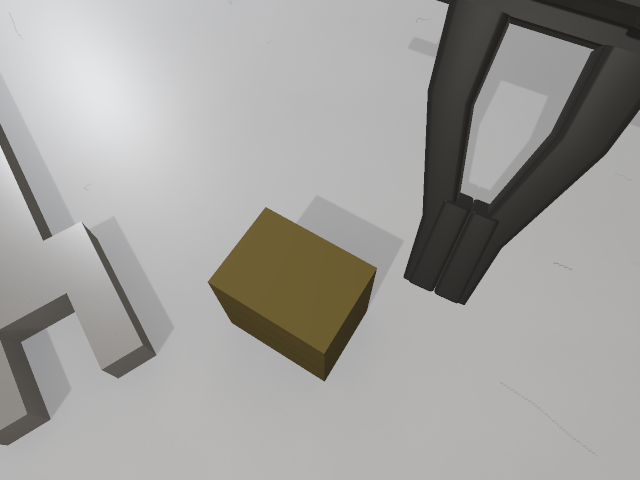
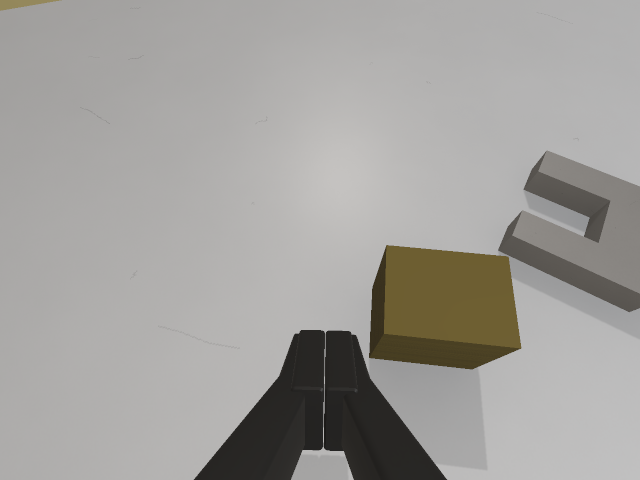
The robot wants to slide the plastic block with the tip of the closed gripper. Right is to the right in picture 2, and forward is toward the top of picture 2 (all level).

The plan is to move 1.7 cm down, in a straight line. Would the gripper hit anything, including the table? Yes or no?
No
